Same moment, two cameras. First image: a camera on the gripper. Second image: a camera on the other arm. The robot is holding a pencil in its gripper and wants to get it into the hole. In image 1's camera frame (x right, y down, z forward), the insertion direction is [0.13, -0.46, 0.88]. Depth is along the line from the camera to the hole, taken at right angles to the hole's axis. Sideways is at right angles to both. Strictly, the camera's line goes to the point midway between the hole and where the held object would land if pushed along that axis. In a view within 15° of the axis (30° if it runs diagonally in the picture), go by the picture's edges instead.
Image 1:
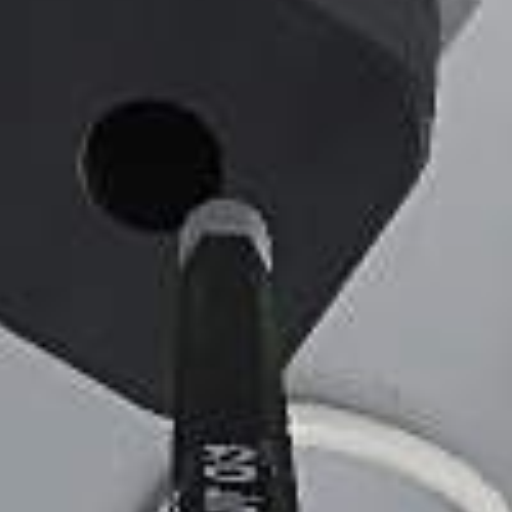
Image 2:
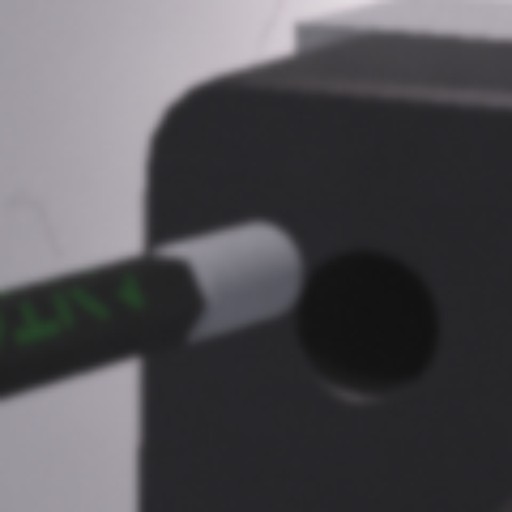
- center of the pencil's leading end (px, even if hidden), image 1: [223, 239]
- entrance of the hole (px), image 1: [151, 167]
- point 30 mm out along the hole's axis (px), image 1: [110, 279]
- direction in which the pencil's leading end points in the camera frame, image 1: [0.02, -0.29, 0.96]
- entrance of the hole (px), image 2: [365, 325]
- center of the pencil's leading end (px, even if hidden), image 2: [268, 268]
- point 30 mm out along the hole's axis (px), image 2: [228, 403]
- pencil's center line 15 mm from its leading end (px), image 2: [162, 298]
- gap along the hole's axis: 15 mm
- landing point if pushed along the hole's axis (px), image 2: [335, 236]
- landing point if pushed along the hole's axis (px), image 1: [238, 185]

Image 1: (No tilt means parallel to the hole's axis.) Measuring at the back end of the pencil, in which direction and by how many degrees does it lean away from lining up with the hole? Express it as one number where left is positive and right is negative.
-3.4°

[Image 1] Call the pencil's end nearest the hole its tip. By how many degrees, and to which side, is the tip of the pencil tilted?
3.4° to the left

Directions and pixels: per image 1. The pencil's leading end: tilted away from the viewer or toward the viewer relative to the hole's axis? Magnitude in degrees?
away, 11.8°

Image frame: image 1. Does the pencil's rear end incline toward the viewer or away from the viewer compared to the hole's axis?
toward

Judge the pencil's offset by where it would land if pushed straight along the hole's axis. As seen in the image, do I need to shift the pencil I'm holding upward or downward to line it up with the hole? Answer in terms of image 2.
downward

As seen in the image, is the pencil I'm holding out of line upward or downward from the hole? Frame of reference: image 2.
upward

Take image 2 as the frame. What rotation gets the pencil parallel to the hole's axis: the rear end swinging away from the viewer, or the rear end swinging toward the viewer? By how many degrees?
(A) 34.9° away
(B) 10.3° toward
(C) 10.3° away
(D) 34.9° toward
B

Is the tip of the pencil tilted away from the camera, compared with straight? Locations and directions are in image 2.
No
